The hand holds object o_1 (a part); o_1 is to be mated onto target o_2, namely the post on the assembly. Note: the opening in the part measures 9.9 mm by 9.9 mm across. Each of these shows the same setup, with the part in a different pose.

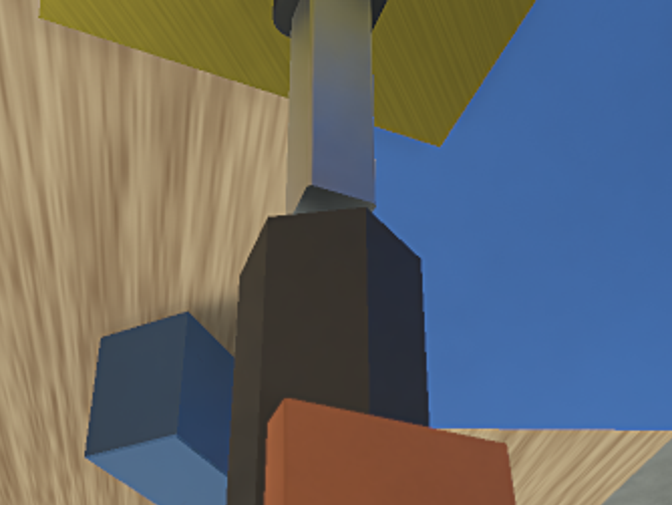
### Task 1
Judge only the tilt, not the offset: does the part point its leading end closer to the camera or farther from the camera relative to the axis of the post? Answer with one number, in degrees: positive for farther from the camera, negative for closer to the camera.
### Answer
0

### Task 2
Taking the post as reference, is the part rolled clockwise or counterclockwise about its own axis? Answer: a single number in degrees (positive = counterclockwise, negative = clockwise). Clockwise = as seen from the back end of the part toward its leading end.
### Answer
0

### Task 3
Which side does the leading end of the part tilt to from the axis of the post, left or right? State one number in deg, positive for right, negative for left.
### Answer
0

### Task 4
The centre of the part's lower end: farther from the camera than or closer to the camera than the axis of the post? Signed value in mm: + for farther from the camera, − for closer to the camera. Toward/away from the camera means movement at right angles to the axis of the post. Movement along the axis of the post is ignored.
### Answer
0.0
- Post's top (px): [329, 218]

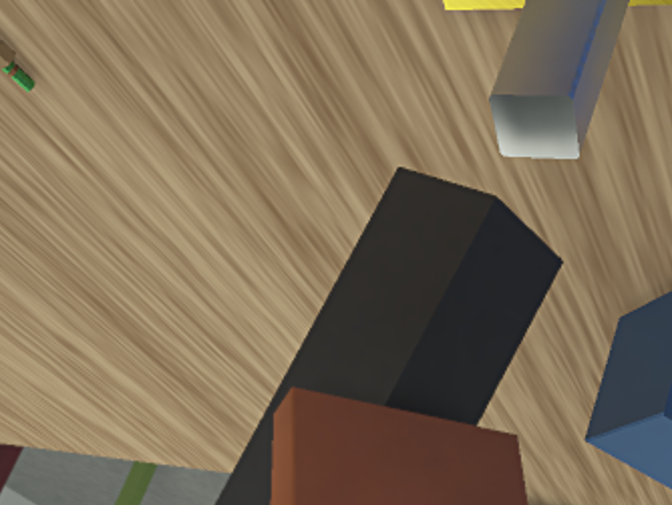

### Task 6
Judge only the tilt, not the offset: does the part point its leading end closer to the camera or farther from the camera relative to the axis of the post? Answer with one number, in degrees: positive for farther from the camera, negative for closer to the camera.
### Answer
-15

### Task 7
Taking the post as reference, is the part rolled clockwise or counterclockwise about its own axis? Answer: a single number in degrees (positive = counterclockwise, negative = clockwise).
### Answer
-31

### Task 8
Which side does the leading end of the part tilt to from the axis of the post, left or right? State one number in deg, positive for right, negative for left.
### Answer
8

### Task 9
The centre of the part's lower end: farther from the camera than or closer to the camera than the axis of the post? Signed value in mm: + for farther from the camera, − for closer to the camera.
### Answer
2.2
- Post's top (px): [534, 127]

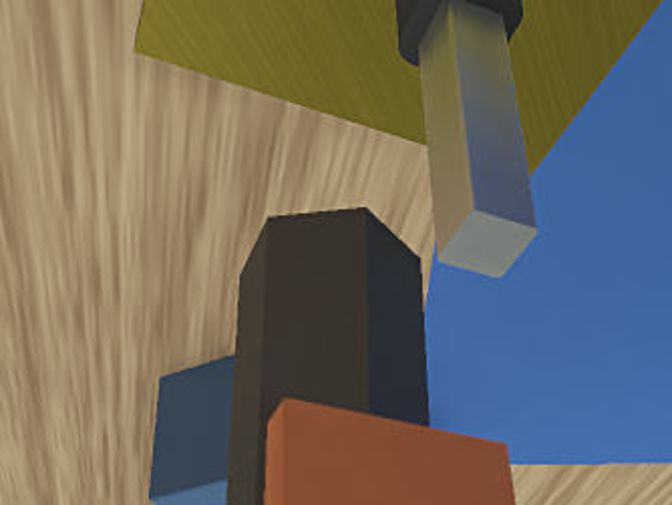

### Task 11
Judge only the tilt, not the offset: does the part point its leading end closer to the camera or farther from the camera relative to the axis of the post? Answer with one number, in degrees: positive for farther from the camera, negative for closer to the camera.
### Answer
-2

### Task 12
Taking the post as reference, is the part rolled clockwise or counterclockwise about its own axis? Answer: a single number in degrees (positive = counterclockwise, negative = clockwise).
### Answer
0

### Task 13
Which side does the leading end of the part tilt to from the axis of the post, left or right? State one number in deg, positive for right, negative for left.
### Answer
1

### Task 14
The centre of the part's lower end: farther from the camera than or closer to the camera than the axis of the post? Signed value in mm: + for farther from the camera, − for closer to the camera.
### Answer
0.3
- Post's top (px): [486, 245]

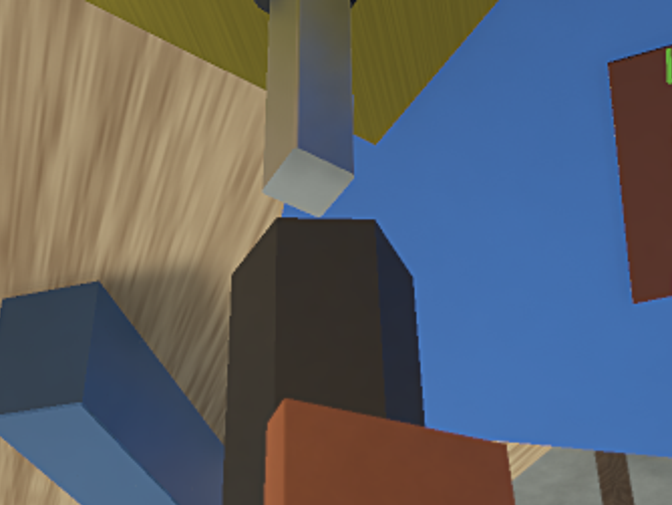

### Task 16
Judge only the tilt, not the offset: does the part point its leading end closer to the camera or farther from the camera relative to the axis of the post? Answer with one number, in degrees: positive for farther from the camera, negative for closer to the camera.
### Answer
2

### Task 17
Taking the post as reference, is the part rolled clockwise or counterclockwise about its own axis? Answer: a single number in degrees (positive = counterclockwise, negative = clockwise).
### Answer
-1

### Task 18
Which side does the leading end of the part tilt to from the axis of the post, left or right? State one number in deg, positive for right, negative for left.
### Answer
-1

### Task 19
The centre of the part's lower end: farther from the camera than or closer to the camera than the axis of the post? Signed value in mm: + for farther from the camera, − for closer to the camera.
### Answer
0.0
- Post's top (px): [308, 184]

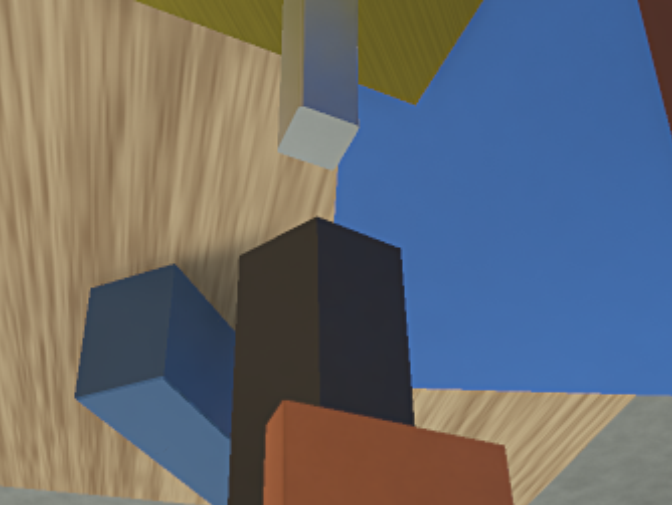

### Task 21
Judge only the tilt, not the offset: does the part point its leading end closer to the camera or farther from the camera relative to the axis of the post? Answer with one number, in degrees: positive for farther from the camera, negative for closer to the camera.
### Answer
5

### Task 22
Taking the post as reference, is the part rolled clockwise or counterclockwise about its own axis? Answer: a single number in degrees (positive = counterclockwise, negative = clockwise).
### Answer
26

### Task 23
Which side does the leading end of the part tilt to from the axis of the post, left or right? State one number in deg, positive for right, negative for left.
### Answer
-1

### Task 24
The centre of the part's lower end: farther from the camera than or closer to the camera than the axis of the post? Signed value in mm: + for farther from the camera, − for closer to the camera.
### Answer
-3.8
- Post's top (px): [317, 139]

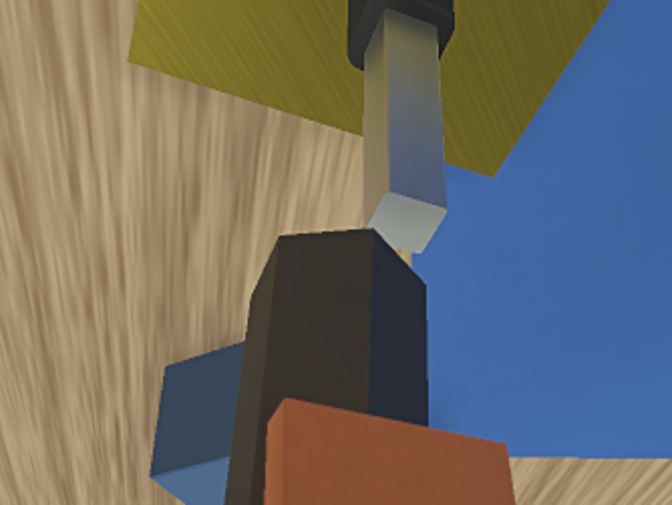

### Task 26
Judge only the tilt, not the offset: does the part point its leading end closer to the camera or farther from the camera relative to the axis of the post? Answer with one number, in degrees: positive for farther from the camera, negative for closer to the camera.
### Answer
4

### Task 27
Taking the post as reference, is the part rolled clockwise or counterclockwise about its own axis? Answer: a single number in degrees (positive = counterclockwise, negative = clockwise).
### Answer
-2

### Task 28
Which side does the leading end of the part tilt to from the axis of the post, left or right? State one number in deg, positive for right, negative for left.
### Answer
1

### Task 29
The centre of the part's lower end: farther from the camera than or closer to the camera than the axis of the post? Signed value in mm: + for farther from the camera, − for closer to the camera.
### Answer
-3.9
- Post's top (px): [404, 223]

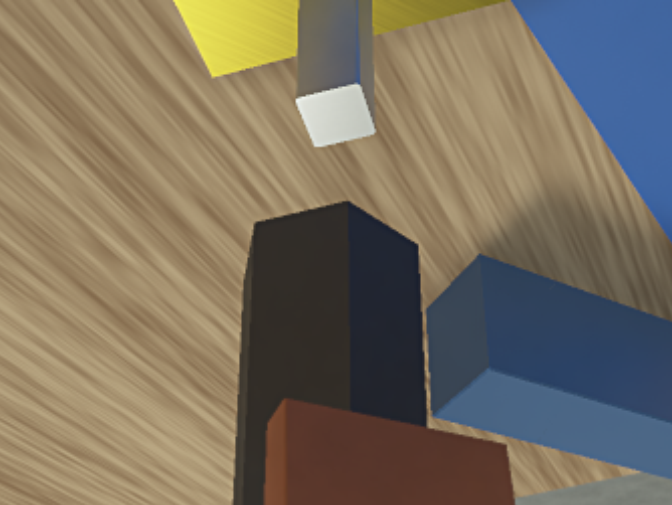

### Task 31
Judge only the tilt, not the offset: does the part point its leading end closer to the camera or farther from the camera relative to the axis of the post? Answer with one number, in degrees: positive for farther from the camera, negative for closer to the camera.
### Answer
-1

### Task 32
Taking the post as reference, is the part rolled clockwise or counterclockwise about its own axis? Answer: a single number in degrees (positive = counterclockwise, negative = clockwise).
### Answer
-28

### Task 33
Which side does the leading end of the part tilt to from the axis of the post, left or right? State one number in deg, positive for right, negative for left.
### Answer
0

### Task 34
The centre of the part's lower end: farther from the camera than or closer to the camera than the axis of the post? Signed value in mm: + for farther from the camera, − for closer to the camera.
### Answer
-4.2
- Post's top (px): [336, 116]

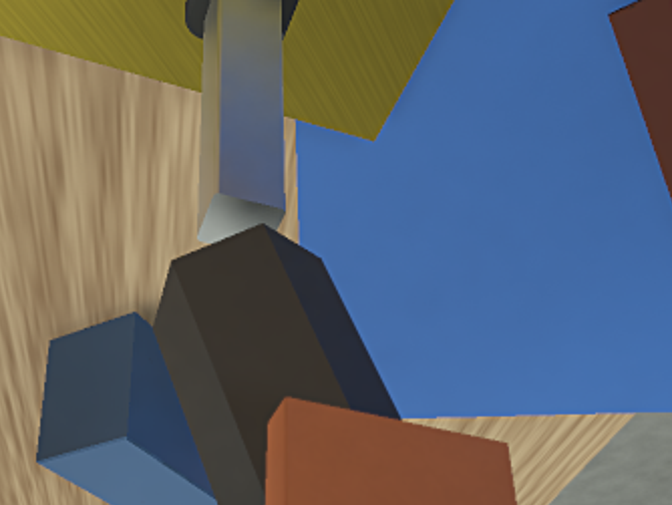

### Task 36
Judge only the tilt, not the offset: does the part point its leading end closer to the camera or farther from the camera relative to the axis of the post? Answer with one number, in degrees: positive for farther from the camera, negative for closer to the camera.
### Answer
5

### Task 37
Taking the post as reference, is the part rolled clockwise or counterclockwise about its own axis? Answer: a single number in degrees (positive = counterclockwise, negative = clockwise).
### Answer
0

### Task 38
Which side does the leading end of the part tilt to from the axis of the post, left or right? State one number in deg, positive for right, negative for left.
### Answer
-19

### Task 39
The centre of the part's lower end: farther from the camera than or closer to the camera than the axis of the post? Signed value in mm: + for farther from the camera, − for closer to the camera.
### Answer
1.8
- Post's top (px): [240, 225]
